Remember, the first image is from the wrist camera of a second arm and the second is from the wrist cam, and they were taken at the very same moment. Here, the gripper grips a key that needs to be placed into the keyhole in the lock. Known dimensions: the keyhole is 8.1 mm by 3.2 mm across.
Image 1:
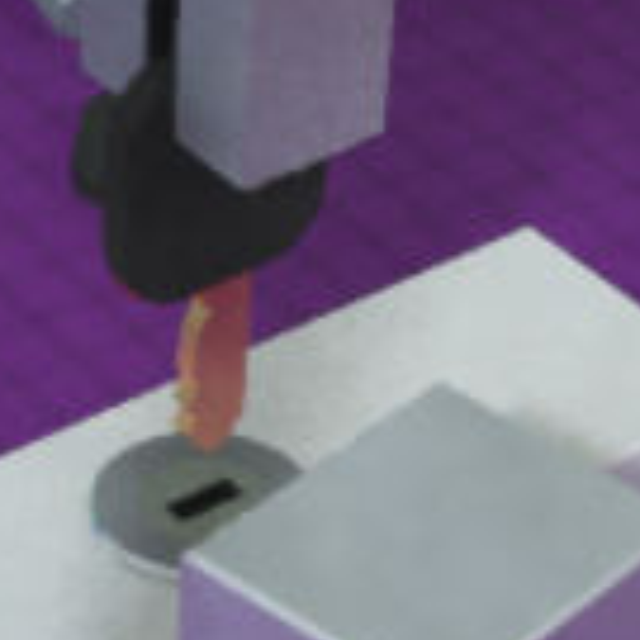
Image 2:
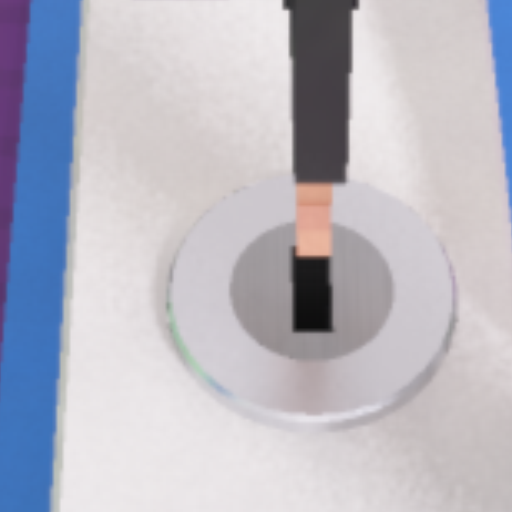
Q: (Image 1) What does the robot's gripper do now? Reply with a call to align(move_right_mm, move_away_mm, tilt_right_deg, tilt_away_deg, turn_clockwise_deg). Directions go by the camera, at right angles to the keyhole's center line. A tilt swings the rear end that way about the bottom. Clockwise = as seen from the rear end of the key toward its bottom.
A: align(0.0, 0.0, 0, 0, 0)
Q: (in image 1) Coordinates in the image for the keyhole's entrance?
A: [204, 500]
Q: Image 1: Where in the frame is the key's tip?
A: [206, 442]
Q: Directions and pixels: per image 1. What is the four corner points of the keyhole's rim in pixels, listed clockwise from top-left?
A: [162, 506], [226, 477], [245, 494], [181, 523]
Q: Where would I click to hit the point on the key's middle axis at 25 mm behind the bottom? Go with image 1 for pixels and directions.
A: [215, 224]
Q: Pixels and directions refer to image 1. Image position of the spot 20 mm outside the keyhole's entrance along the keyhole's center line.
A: [211, 334]
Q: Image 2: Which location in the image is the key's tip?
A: [312, 239]
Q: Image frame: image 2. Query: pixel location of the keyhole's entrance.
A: [311, 289]
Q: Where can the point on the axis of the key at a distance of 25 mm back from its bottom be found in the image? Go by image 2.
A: [315, 38]
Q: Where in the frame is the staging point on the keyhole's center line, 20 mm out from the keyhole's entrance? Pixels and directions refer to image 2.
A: [314, 141]
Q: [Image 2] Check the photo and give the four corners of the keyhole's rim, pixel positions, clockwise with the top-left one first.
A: [290, 247], [330, 246], [333, 332], [292, 332]
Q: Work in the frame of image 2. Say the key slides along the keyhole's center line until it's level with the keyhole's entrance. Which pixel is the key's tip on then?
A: [311, 289]
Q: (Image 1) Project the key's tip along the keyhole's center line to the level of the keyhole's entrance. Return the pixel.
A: [203, 500]
